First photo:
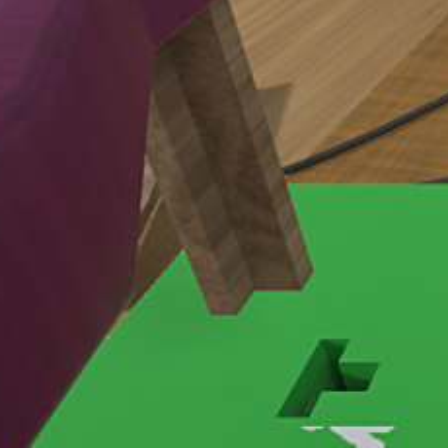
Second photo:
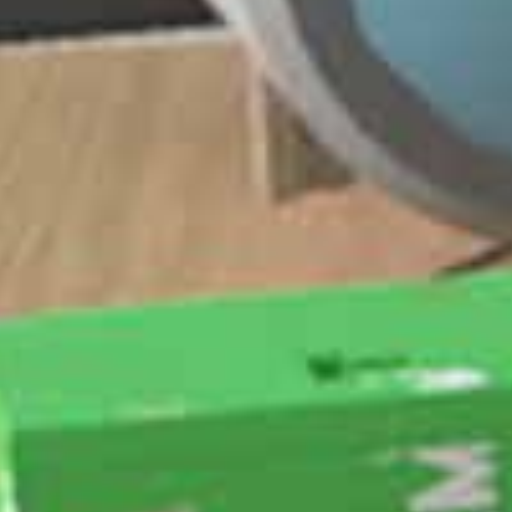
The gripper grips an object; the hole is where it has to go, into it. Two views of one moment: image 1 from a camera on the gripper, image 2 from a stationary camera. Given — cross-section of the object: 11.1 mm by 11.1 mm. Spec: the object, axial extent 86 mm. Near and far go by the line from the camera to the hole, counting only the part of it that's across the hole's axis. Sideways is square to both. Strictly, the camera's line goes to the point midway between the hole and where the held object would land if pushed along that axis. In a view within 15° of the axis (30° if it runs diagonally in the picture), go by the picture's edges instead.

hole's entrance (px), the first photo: (336, 376)
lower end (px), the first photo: (273, 283)
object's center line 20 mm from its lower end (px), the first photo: (238, 184)
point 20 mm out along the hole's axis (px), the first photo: (308, 291)
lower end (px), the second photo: (308, 191)
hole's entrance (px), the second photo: (360, 364)
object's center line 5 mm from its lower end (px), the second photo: (306, 150)
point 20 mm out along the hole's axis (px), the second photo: (351, 202)
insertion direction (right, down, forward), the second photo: [0.07, 0.95, 0.30]
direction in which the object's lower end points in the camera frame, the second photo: [0.07, 0.95, 0.30]
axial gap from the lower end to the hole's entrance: 21.8 mm
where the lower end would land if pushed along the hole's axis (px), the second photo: (317, 368)
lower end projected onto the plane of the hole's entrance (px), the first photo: (305, 376)
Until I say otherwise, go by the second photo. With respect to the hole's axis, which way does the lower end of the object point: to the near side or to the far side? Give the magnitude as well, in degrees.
0.0 degrees
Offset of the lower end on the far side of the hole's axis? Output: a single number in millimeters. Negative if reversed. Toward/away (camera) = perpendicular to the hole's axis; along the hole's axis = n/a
-0.8
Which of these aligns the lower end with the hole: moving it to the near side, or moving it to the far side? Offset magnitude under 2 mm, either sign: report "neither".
neither
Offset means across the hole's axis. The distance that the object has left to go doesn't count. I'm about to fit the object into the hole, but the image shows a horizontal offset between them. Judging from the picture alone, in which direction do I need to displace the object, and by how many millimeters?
Right, 5.1 mm.
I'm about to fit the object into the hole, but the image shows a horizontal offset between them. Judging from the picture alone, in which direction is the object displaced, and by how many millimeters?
Left, 5.1 mm.
